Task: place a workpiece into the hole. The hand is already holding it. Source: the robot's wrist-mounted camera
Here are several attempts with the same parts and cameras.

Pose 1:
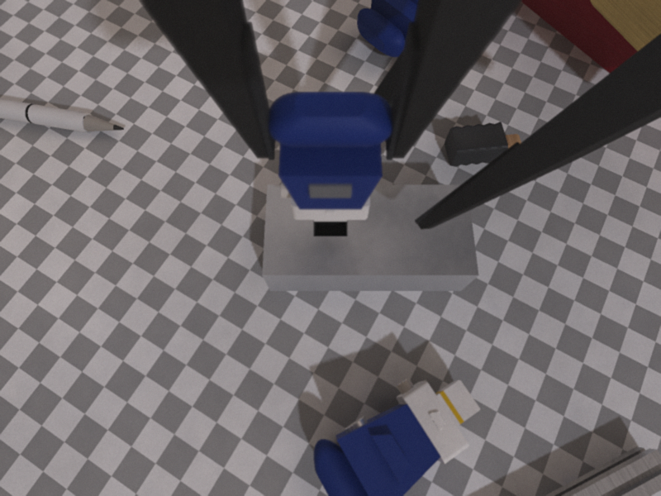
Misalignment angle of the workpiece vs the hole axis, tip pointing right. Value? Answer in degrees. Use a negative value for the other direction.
0
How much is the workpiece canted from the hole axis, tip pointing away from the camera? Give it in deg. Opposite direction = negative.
0
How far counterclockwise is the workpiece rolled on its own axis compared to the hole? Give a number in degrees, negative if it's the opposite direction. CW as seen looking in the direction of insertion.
0
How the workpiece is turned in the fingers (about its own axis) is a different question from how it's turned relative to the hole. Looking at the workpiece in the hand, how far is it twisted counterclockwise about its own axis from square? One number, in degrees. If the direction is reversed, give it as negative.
0

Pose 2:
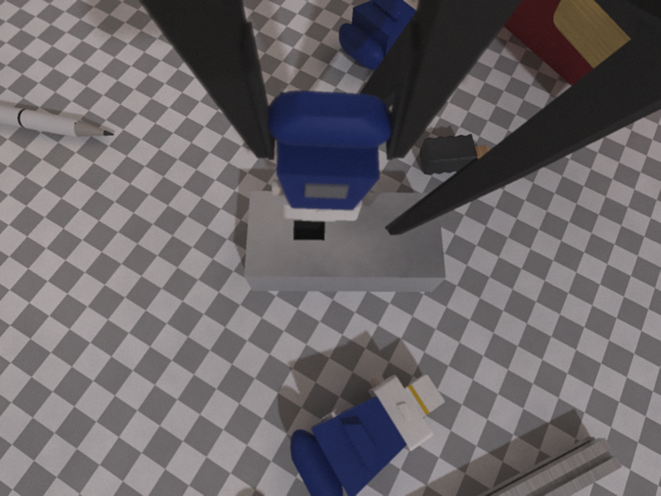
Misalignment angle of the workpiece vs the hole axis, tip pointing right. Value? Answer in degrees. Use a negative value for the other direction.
-3
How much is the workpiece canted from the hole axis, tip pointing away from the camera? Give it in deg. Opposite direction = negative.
0
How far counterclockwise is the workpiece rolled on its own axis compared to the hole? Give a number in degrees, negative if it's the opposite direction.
0
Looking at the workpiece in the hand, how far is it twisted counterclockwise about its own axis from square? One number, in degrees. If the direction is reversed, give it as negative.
0
